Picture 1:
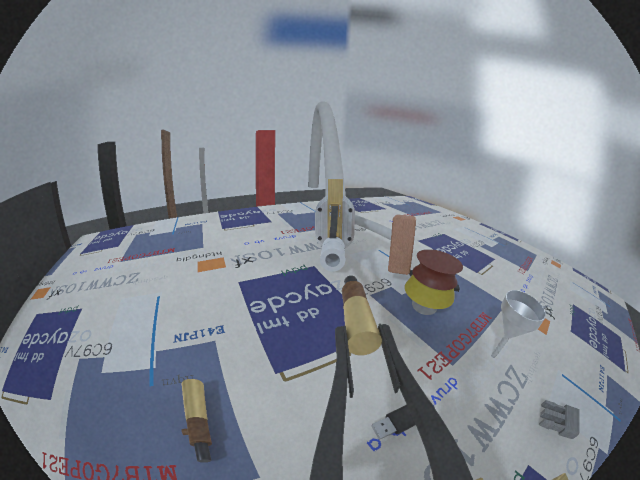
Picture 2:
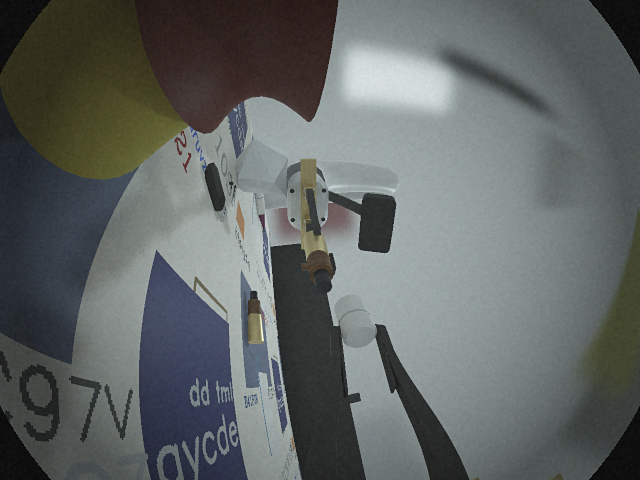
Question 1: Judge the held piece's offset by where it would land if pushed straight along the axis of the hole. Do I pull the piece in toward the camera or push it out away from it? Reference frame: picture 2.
Push it out away from the camera, 15.8 mm.

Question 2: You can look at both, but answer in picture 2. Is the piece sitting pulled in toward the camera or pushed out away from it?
Pulled in toward the camera, 15.8 mm.

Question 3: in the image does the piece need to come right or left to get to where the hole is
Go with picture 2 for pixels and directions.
right

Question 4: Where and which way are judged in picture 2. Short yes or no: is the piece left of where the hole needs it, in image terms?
Yes

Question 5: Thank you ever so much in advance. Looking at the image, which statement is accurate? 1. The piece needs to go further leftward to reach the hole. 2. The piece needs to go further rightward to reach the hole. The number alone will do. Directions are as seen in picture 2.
2

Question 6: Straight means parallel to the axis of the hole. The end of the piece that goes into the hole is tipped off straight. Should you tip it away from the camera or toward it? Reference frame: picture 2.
toward
